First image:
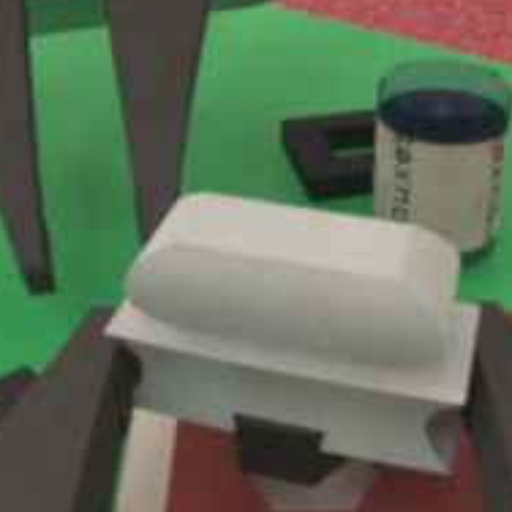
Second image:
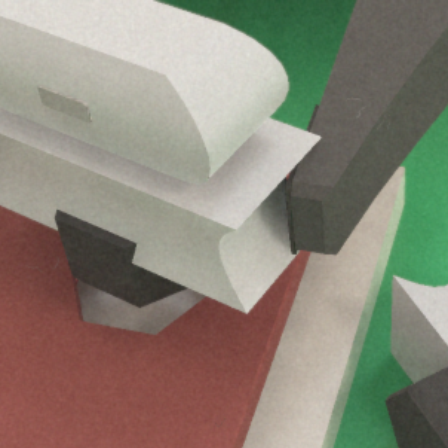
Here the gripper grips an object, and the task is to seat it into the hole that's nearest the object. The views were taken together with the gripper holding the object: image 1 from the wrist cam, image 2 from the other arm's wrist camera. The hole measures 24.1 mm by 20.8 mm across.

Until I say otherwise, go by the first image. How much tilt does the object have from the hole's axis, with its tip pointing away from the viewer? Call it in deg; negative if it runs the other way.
3
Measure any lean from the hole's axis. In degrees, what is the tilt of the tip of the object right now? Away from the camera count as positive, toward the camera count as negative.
+3°
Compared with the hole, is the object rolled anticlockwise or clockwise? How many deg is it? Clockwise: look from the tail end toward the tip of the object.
Clockwise, 16 degrees
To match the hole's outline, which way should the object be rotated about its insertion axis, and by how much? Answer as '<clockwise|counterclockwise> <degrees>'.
counterclockwise 16
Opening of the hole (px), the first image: [312, 461]
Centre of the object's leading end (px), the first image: [295, 432]
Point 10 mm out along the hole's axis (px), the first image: [312, 419]
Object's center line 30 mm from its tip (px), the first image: [294, 287]
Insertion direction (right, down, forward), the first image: [0.02, 0.89, 0.45]
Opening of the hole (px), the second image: [141, 275]
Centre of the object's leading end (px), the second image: [149, 251]
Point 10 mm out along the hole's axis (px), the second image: [129, 230]
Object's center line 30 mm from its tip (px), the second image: [111, 79]
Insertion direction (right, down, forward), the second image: [0.03, 0.58, 0.82]
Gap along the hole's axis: 6.6 mm
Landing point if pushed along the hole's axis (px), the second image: [156, 280]
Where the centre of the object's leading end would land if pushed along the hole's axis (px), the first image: [295, 459]
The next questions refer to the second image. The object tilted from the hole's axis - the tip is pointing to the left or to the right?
Left
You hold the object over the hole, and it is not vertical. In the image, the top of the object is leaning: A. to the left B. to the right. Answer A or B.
B
